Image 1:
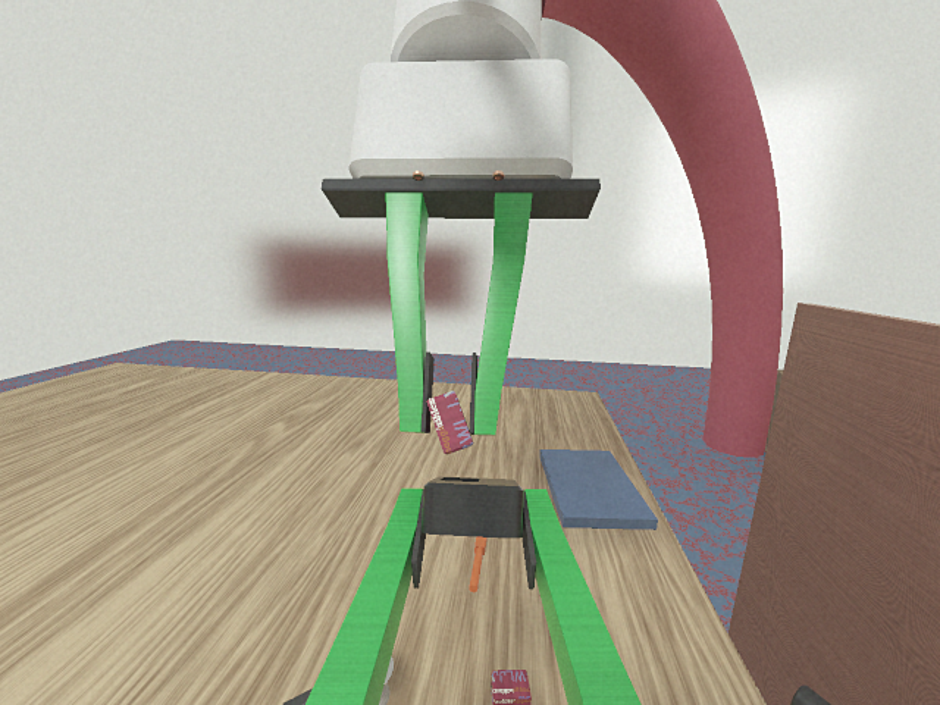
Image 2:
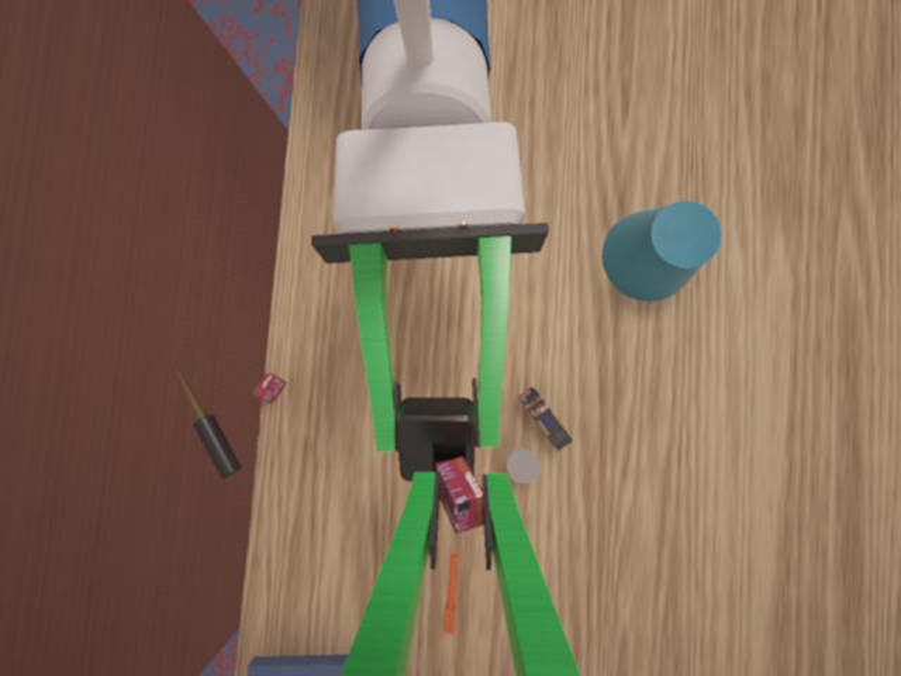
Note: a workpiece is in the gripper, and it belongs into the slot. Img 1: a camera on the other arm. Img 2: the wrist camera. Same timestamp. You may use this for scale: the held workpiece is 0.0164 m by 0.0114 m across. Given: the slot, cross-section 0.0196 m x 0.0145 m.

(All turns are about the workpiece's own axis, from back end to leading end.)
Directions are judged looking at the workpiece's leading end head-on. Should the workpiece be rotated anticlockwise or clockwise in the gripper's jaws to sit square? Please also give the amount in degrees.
anticlockwise, 1.5°
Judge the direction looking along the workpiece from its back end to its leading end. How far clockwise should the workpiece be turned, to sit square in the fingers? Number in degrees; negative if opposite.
1.5
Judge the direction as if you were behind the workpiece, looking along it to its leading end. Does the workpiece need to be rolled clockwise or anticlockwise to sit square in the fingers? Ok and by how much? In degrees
clockwise, 1.5°
